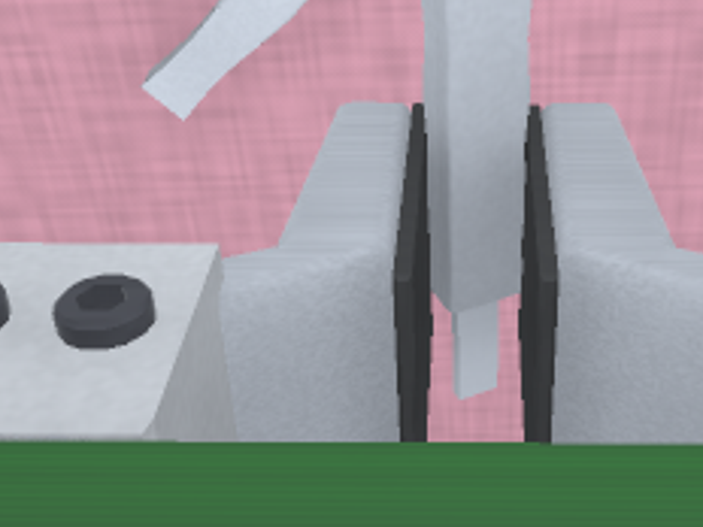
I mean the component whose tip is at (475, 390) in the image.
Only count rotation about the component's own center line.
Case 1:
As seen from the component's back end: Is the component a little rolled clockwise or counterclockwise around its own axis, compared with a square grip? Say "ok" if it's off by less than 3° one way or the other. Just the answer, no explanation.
Counterclockwise

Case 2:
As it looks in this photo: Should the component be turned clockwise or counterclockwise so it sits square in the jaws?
Clockwise

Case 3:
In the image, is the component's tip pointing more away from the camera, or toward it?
Away
